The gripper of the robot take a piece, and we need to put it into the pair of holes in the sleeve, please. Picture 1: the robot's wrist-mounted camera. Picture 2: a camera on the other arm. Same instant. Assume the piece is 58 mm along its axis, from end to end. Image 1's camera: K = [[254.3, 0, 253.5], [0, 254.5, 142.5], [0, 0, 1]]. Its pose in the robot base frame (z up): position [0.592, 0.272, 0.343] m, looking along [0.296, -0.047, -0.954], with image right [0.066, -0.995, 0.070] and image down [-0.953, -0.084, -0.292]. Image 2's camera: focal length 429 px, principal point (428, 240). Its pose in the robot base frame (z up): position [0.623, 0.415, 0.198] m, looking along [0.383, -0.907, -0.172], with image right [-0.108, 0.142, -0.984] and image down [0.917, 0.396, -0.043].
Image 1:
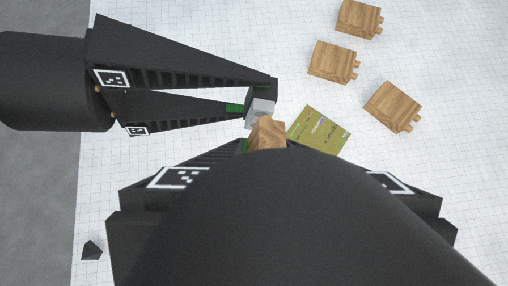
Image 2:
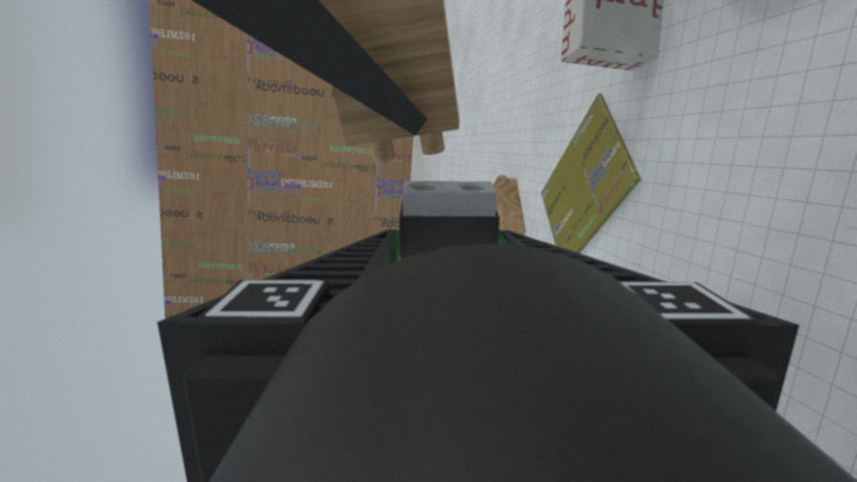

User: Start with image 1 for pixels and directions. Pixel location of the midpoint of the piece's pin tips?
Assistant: (261, 126)

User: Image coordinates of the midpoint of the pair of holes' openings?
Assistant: (258, 121)

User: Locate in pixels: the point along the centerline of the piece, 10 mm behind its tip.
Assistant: (261, 138)

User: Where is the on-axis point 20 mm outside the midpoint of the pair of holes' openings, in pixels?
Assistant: (256, 145)

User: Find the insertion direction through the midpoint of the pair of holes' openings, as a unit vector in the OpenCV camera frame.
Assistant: [0.06, -0.92, 0.39]

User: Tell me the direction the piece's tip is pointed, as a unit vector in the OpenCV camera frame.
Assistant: [0.02, -0.84, 0.54]

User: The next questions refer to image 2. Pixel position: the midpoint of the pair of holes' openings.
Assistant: (449, 186)

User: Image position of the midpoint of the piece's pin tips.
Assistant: (409, 156)

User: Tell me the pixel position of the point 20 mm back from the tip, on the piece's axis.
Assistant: (398, 99)

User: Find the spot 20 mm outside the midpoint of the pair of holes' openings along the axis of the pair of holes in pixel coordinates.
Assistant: (450, 132)

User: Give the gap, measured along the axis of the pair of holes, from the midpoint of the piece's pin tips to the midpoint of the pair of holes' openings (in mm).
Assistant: 11.5

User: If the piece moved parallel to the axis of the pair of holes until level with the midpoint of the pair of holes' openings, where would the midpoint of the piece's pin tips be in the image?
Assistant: (409, 186)

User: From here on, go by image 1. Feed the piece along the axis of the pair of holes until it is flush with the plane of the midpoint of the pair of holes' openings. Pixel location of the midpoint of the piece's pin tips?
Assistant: (262, 111)

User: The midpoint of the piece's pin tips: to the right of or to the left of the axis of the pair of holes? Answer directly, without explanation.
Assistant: right

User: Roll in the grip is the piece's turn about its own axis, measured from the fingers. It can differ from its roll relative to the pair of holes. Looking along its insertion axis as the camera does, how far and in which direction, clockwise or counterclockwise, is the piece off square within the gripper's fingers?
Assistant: It's 16° clockwise off square in the fingers.

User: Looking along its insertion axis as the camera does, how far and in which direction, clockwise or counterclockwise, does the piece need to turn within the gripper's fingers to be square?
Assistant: It needs to turn 16° counterclockwise in the fingers.

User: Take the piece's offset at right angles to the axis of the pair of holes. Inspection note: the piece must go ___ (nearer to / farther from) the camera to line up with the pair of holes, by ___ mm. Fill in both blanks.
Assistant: Farther from, 14.6 mm

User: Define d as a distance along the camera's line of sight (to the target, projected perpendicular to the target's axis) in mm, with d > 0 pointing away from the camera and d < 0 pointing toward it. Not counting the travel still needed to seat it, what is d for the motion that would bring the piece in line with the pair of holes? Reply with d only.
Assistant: 14.6

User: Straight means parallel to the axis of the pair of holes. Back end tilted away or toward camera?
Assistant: toward

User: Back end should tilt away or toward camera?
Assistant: away

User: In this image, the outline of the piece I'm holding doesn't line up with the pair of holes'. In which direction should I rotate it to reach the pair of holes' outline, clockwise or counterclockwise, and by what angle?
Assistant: Counterclockwise, 4°.

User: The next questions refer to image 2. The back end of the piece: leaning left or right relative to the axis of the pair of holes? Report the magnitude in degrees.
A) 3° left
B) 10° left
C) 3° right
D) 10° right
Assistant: B

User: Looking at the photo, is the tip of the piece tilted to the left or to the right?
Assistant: To the right.
